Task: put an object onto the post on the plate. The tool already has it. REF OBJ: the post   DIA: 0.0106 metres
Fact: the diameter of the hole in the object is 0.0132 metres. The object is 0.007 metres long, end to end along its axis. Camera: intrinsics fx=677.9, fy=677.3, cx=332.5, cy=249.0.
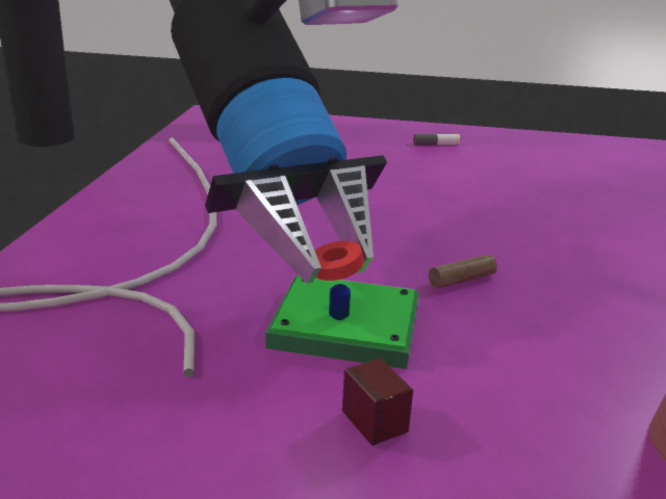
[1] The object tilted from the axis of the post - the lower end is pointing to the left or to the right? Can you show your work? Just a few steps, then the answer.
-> Lower end at [337, 266]
10 mm back along its center line: [333, 249]
If it were straight, that would be at [338, 248]
The difference has a component of 5.2 px to the left
At about 2.05 px/mm, that's 5.2 / 2.05 = 2.5 mm
Its tail end leans asin(2.5 / 10) = 14° that way, so its lower end points to the right
Final answer: Right
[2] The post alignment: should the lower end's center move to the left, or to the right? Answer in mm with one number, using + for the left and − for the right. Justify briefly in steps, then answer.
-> Lower end at [337, 266], post at [340, 286]
Gap along the axis ≈ 10.9 mm
Pushed straight on, it lands at [337, 285]
Its miss has a component of 3.5 px to the left
Scale that way ≈ 2.0 px/mm
Offset = 3.5 / 2.0 = 1.8 mm
Final answer: -1.8
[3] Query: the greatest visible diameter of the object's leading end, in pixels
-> 53 px
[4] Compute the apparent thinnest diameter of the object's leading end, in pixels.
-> 26 px
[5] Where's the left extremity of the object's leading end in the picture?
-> [311, 270]
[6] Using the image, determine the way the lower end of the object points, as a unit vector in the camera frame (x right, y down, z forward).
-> [0.22, 0.86, 0.47]
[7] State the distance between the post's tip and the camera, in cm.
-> 34.0 cm
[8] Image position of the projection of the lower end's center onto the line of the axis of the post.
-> [341, 267]
